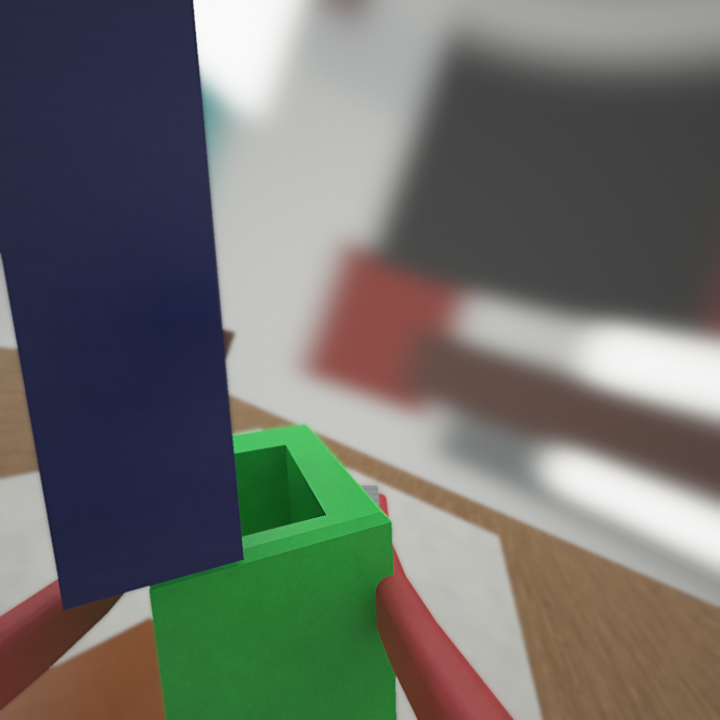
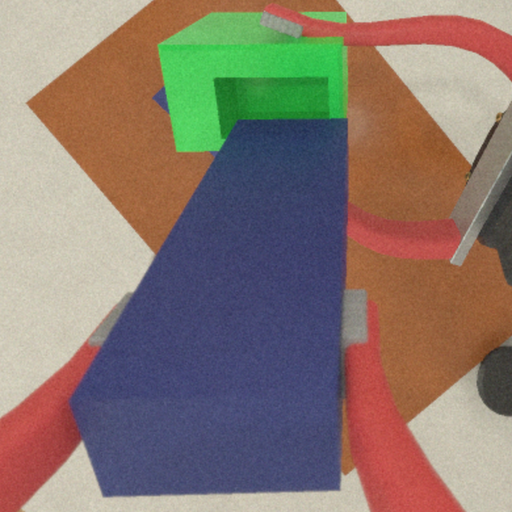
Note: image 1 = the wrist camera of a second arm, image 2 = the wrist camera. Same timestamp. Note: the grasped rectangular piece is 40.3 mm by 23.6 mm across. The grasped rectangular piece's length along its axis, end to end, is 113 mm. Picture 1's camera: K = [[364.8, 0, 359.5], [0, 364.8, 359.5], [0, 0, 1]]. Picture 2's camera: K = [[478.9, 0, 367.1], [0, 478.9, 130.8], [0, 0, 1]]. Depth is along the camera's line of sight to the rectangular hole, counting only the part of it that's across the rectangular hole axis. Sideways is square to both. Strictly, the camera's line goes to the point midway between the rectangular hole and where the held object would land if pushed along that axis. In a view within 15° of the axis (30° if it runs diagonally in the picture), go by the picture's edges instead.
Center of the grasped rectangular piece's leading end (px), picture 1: x=172, y=513
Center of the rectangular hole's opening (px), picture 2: x=273, y=108
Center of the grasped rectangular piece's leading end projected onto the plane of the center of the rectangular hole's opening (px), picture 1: x=173, y=514
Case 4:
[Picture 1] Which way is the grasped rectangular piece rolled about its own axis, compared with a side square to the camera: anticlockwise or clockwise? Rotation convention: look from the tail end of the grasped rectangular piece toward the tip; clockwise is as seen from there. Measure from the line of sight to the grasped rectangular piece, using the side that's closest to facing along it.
Clockwise
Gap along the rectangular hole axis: 0.3 mm
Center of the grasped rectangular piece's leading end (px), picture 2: x=294, y=147
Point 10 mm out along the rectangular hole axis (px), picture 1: x=247, y=441
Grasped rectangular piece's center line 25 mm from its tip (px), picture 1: x=158, y=390
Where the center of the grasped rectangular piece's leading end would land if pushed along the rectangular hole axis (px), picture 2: x=294, y=147
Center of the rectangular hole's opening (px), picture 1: x=250, y=482
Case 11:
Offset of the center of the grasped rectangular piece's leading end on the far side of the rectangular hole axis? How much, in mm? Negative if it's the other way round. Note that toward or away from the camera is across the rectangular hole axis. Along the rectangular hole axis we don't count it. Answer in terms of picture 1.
-6.4
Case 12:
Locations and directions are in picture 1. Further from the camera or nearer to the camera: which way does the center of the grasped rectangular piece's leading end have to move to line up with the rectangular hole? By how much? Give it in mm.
6.4 mm further
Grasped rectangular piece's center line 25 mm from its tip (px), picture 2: x=286, y=180
